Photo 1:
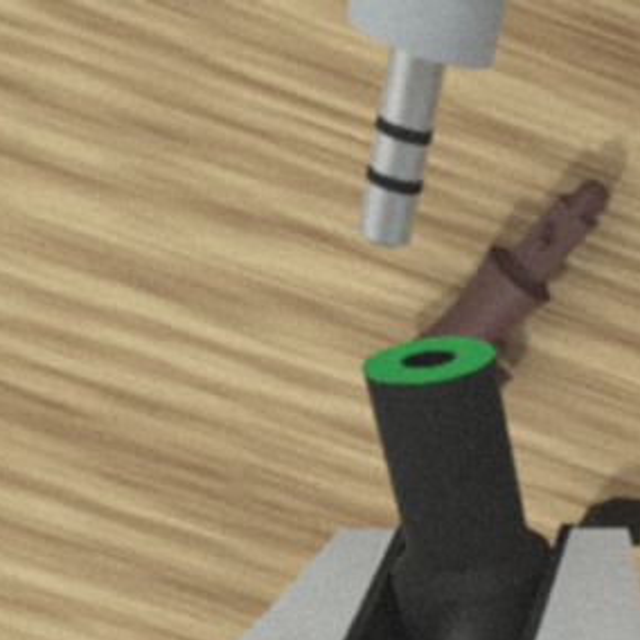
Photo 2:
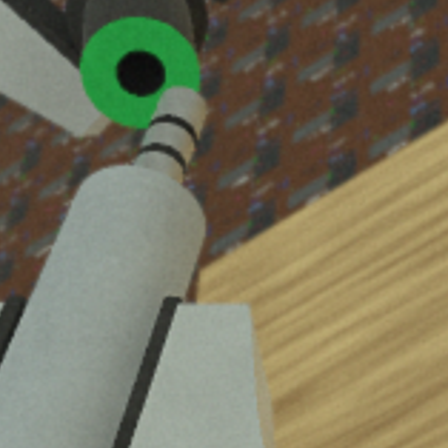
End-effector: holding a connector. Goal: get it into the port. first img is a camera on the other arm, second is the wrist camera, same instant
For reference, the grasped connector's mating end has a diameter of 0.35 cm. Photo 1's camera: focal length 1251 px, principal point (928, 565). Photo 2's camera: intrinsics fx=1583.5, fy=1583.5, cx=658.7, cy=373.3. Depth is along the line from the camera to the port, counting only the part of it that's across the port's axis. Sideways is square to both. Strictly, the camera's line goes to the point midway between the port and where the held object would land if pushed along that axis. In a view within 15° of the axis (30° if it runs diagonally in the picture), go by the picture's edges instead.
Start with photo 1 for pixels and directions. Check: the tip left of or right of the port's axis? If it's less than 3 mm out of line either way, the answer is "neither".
neither
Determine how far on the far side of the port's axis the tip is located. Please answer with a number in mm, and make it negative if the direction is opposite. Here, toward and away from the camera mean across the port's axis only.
2.8
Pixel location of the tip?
(383, 240)
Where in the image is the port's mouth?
(428, 359)
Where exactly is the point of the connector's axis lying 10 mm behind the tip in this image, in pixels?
(410, 100)
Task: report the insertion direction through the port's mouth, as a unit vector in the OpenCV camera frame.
[0.01, 0.86, 0.50]
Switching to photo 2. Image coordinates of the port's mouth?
(140, 73)
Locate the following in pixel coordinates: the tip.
(185, 102)
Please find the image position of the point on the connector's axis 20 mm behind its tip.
(119, 273)
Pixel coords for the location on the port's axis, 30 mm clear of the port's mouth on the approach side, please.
(148, 215)
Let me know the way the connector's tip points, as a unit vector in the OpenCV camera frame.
[0.00, -0.69, 0.72]
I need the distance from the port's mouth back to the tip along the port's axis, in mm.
7.9 mm
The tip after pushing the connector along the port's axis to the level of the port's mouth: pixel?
(181, 71)
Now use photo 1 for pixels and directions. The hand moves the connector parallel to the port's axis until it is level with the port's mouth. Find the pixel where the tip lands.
(407, 349)
